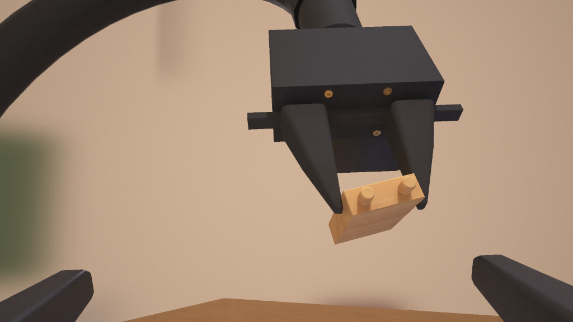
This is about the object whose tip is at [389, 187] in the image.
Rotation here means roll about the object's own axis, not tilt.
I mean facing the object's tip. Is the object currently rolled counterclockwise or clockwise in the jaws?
counterclockwise
